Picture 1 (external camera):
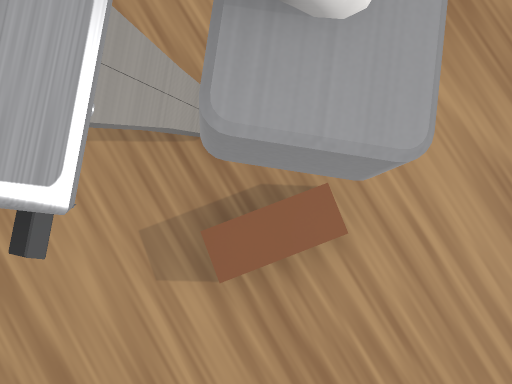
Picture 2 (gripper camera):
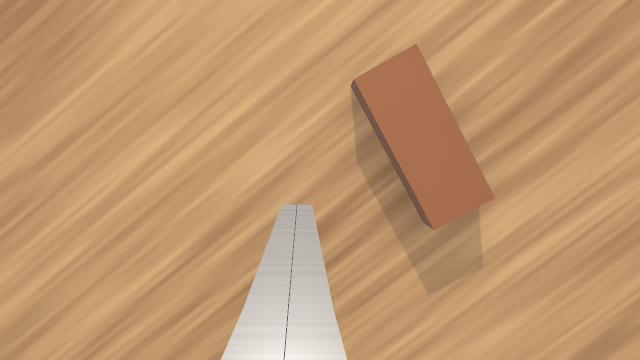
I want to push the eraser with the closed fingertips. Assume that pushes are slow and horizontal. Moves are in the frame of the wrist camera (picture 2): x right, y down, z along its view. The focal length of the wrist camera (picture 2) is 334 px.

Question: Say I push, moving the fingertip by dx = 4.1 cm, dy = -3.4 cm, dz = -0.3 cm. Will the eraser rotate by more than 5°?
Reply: Yes.

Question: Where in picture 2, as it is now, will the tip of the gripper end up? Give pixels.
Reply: (431, 97)

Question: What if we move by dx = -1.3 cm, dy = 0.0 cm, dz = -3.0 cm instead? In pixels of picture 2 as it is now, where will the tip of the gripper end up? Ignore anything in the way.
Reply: (231, 222)
